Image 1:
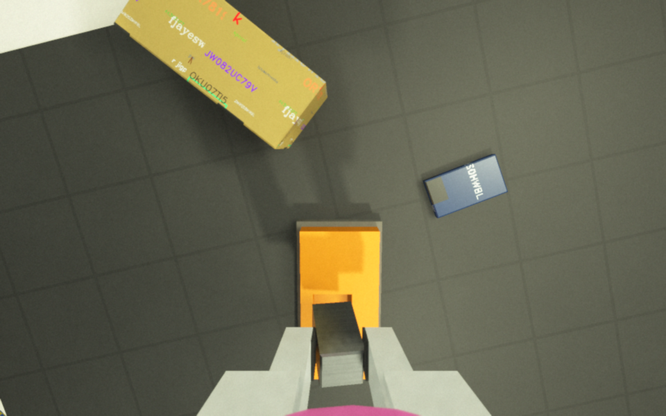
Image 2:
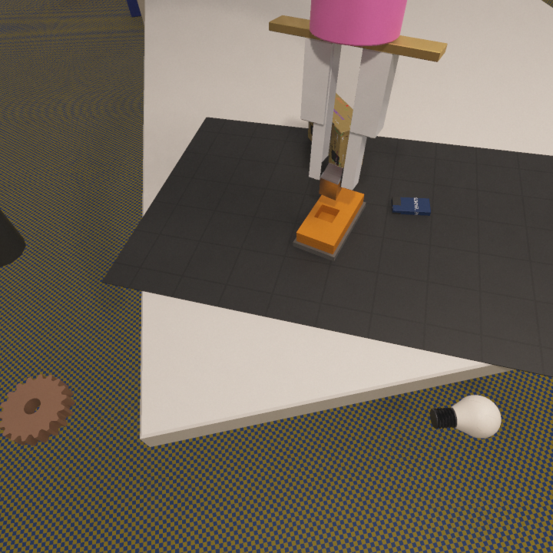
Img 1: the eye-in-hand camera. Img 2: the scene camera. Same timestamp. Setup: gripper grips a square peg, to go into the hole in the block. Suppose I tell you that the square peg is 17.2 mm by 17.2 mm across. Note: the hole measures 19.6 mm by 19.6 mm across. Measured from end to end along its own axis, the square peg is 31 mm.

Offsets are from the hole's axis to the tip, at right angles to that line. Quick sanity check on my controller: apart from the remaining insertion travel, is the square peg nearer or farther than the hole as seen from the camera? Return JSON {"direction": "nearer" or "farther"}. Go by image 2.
{"direction": "farther"}
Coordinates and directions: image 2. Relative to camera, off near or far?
Far
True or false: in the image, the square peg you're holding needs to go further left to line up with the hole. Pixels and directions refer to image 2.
True
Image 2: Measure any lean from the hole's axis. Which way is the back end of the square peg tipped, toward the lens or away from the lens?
Toward the lens
